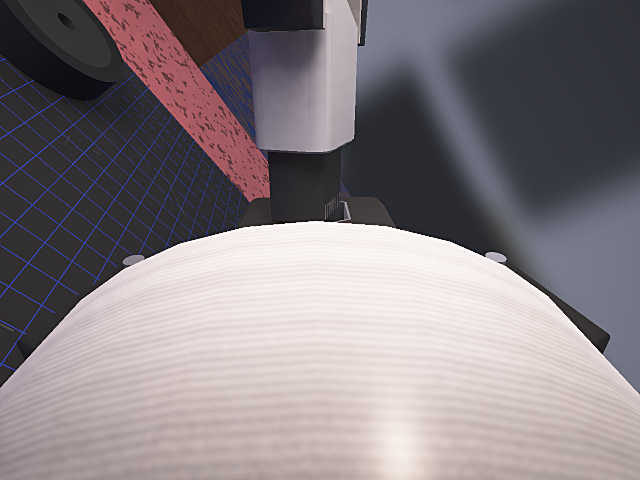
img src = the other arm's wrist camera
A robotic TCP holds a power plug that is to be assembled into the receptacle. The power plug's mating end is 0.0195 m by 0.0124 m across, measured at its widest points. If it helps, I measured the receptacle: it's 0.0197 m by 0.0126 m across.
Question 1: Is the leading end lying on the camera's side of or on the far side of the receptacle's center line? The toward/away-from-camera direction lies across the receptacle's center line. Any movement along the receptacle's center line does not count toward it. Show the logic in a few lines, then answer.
Leading end at (309, 211), receptacle at (322, 210)
Gap along the axis ≈ 1.0 mm
Pushed straight in, it lands at (309, 215)
Its miss has a component of 4.7 px towards the camera
Scale that way ≈ 1.23 px/mm
Offset = 4.7 / 1.23 = 3.8 mm
Answer: camera's side
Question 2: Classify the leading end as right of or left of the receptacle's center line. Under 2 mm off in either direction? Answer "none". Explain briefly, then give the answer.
Leading end at (309, 211), receptacle at (322, 210)
Gap along the axis ≈ 1.0 mm
Pushed straight in, it lands at (309, 215)
Its miss has a component of 13.1 px left
Scale that way ≈ 3.78 px/mm
Offset = 13.1 / 3.78 = 3.5 mm
Answer: left
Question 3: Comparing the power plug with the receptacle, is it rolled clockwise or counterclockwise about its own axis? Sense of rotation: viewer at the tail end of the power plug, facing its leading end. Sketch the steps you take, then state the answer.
Across its leading end, its midline runs from (287, 208) to (332, 213)
Matched to the receptacle, that would run from (285, 211) to (333, 211)
So it's rolled about 20° clockwise
Answer: clockwise
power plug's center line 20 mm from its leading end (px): (308, 130)
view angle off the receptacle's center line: 72°
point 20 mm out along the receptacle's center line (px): (323, 133)
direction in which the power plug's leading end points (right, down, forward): [0.00, 0.92, 0.39]
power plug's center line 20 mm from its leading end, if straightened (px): (308, 130)
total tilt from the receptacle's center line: 0°
